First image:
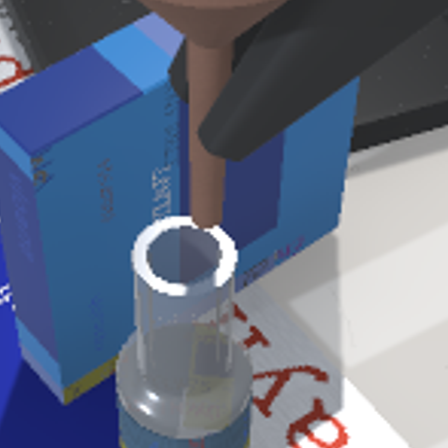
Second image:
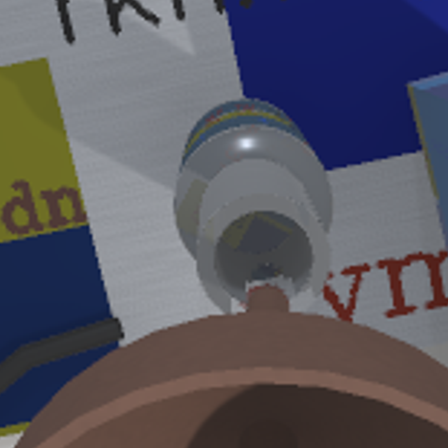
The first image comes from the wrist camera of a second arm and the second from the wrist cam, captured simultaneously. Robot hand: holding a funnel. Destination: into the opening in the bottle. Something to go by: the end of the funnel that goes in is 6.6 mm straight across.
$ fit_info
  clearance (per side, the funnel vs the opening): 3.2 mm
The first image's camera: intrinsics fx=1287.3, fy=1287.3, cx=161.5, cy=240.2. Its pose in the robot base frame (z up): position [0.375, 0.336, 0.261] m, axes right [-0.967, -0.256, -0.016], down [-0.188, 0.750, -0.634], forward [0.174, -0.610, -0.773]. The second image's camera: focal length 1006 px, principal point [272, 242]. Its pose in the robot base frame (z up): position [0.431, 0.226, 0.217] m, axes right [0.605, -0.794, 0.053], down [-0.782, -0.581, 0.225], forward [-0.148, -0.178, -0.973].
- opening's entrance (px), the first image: [184, 254]
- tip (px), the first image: [206, 217]
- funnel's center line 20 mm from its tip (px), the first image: [208, 138]
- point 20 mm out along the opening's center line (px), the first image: [183, 176]
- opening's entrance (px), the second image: [263, 259]
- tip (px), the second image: [267, 307]
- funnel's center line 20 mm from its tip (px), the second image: [267, 359]
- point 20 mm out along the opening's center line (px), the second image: [271, 303]
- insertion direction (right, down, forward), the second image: [-0.05, -0.23, 0.97]
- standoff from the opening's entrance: 7.9 mm
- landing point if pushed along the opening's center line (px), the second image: [264, 290]
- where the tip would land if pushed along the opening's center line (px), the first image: [205, 246]

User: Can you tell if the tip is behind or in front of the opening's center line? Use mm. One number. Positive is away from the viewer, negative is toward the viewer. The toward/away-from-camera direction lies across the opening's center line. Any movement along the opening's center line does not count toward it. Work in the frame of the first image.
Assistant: 1.8

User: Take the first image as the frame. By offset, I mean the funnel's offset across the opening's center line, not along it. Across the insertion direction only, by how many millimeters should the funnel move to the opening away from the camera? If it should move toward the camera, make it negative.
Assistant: -1.8 mm

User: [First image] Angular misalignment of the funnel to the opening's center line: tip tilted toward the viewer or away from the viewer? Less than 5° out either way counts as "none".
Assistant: none

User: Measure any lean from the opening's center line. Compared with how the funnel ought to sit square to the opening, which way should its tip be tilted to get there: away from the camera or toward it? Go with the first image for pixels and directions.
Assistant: Toward it
